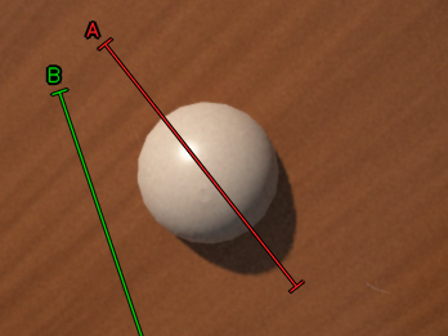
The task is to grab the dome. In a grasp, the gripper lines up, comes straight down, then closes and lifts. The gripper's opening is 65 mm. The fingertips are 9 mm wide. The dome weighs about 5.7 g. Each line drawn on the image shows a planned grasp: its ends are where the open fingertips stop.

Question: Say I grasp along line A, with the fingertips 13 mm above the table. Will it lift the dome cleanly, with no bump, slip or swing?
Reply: No
